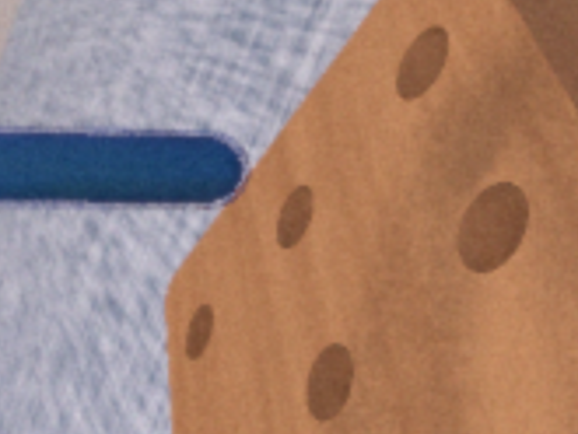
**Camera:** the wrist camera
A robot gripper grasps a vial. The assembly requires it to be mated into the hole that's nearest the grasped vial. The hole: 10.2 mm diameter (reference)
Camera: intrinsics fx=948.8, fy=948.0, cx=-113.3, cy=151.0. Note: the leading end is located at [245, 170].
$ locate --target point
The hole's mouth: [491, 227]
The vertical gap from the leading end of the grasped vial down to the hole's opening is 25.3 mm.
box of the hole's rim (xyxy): [457, 182, 528, 273]
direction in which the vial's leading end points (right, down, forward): [0.99, 0.02, 0.11]
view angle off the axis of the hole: 55.7°
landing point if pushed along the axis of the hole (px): [457, 240]
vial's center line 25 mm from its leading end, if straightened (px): [31, 99]
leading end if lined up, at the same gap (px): [269, 153]

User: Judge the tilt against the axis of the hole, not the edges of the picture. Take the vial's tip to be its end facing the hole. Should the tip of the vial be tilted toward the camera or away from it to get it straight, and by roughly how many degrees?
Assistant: Toward the camera, 6.0°

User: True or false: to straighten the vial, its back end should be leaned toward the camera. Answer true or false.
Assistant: false

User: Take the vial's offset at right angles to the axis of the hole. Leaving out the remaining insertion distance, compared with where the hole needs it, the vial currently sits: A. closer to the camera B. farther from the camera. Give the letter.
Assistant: B
